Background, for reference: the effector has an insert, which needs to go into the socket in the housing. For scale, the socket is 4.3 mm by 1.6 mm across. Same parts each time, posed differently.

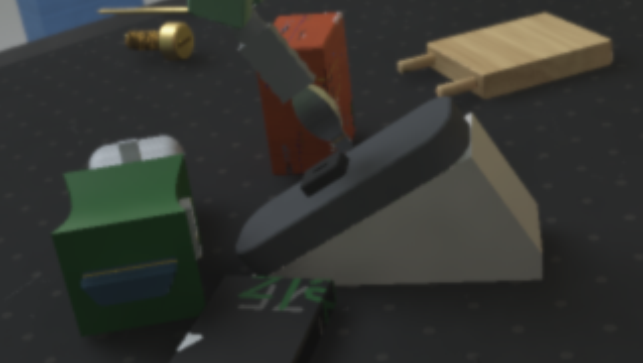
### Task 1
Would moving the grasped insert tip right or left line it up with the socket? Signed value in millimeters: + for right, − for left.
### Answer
-8.2
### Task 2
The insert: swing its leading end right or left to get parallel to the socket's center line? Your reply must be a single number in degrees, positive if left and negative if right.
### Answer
1
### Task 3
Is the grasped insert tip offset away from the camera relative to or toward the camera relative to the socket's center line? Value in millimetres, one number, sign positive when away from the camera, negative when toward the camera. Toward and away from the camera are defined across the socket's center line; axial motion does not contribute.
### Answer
-3.7
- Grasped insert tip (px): [348, 149]
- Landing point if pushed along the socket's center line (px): [349, 150]
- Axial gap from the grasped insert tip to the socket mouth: 0.2 mm

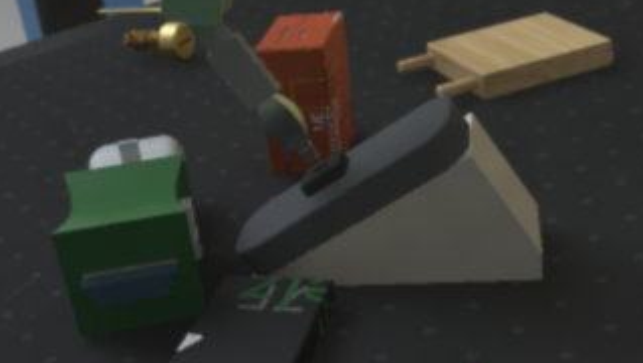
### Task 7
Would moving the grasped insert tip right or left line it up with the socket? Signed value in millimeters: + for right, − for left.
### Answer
0.0
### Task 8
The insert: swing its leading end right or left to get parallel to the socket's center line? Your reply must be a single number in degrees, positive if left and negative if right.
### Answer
0
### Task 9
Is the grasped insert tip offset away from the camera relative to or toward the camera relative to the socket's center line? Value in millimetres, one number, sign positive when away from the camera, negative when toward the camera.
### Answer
0.0
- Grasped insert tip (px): [314, 160]
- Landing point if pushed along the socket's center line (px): [320, 167]
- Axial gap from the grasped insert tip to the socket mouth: 2.6 mm

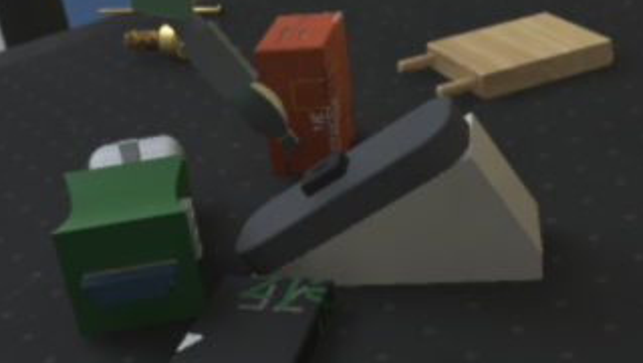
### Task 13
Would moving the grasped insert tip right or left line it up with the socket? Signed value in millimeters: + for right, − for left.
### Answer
1.8
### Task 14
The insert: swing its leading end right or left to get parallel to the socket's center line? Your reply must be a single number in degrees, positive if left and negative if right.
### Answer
2
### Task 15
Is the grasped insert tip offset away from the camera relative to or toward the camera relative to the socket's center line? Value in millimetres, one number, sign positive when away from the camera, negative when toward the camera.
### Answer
-4.9
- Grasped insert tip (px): [294, 147]
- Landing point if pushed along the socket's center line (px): [317, 176]
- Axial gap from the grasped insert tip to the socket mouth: 9.4 mm

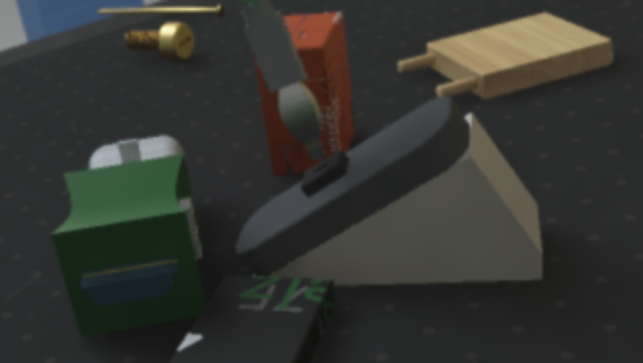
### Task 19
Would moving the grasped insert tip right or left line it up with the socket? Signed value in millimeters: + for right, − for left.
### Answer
-1.3
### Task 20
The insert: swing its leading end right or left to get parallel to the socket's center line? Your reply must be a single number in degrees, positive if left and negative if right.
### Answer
-16
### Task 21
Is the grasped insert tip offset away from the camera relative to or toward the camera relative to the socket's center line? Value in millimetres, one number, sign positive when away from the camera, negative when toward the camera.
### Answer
-0.8
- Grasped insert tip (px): [319, 158]
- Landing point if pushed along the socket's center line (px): [324, 165]
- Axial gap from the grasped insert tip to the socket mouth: 2.3 mm

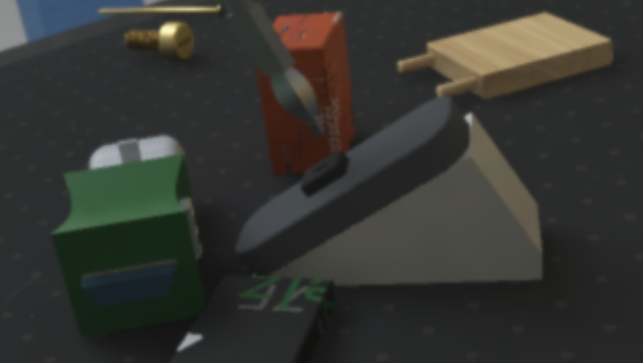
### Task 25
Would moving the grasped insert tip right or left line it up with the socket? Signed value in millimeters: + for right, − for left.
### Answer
-5.0
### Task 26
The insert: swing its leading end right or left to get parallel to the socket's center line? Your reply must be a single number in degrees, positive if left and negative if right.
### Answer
-6
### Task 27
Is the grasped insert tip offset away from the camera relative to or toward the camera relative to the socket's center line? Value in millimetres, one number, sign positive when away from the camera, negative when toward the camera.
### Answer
2.9
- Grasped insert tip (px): [319, 134]
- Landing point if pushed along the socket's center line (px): [334, 152]
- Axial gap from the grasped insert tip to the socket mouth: 6.0 mm

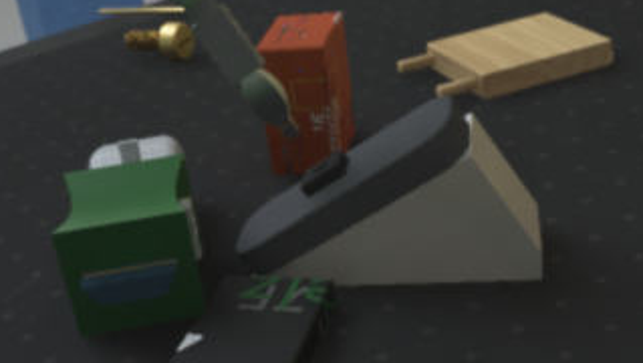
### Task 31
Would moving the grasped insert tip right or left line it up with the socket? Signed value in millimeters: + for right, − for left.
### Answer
0.1
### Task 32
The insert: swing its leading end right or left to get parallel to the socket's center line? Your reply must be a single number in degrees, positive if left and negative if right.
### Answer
-3
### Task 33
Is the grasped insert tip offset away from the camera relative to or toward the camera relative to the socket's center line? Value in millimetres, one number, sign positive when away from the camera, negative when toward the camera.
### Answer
3.0
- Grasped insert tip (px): [295, 137]
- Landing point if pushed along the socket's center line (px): [317, 165]
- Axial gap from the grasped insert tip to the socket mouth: 9.3 mm

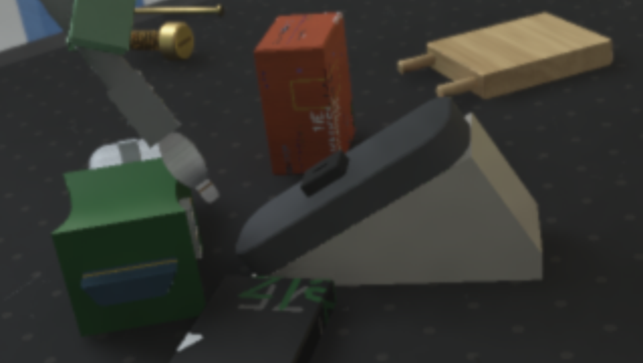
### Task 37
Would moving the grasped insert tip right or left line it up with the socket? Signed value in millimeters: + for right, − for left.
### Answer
25.1
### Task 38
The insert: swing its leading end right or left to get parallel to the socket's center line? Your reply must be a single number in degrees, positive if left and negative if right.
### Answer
-2
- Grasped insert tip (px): [214, 199]
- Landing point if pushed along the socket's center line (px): [240, 230]
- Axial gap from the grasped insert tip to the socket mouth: 10.3 mm

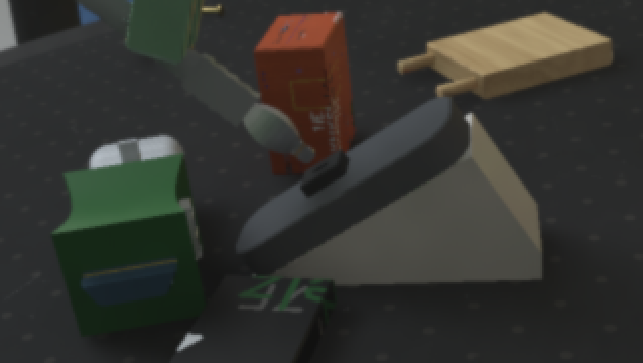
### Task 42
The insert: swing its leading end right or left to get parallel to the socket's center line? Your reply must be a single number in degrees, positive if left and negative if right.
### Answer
14
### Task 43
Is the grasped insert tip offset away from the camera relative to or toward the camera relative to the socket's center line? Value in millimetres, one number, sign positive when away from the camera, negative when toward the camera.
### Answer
-1.1
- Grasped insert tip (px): [312, 159]
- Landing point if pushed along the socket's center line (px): [320, 169]
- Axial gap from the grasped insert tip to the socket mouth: 3.3 mm
